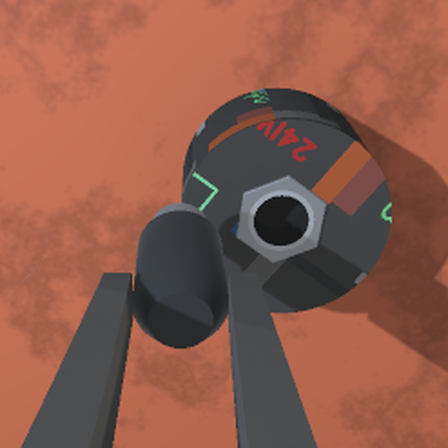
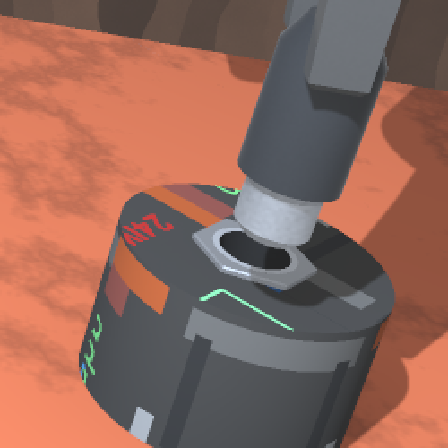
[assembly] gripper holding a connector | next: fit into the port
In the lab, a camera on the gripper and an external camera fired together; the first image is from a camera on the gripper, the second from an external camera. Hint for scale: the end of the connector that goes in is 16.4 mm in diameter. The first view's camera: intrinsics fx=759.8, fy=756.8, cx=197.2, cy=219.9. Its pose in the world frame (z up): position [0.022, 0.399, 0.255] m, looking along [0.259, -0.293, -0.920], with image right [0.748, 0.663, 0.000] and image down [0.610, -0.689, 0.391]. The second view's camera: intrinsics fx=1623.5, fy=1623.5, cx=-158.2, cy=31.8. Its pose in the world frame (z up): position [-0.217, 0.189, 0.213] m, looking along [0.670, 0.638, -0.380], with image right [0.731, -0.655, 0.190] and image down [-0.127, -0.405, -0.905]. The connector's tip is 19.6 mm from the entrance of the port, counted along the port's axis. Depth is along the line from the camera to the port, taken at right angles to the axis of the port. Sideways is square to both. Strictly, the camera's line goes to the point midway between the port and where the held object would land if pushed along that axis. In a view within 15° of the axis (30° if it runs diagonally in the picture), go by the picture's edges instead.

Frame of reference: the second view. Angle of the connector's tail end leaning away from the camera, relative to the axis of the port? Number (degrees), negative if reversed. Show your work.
Tip at [268, 234]
30 mm back along its center line: [313, 108]
If it were straight, that would be at [310, 108]
The difference has a component of 1.6 px further from the camera
At about 1.72 px/mm, that's 1.6 / 1.72 = 0.9 mm
Its tail end leans asin(0.9 / 30) = 2° that way, so its tip points nearer to the camera
Final answer: 2
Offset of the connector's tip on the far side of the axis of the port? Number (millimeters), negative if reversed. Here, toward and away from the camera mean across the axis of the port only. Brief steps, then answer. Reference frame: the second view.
The second view: tip at [268, 234], port at [255, 250]
The first view: tip at [179, 226], port at [281, 221]
Let g be the gap along the axis, d the offset away from the second view's camera, and s the offset to the right in the second view
s ≈ 1.6 mm
In the second view it looks 4.1 mm out along the axis: 0.9 g + 0.44 d = 4.1
In the first view it looks -27.6 mm across the axis (right is positive): 0.86 d - 0.51 s = -27.6
Solving: g = 19.8 mm, d = -31.1 mm
Final answer: -31.1
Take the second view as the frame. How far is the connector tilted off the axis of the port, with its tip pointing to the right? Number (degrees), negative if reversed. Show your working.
Tip at [268, 234]
30 mm back along its center line: [313, 108]
If it were straight, that would be at [310, 108]
The difference has a component of 2.3 px to the right
At about 5.08 px/mm, that's 2.3 / 5.08 = 0.5 mm
Its tail end leans asin(0.5 / 30) = 1° that way, so its tip points to the left
Final answer: -1
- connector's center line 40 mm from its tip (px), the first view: [180, 298]
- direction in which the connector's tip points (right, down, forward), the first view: [-0.03, -0.41, 0.91]
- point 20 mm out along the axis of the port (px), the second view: [280, 175]
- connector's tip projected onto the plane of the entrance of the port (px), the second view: [241, 312]
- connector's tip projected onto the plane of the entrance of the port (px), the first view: [181, 200]
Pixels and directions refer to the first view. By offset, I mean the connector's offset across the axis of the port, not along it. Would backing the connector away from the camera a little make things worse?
No
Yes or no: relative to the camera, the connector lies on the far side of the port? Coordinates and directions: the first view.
No
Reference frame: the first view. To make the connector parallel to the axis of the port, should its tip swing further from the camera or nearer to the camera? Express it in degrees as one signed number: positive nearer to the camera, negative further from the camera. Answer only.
-1
